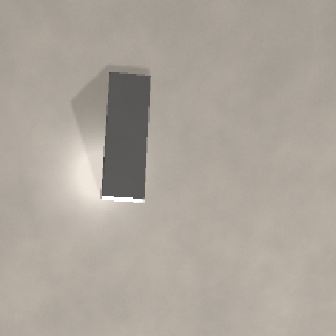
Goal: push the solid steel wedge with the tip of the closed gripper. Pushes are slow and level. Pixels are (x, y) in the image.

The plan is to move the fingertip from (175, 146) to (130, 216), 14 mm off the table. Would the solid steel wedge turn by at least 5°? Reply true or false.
true
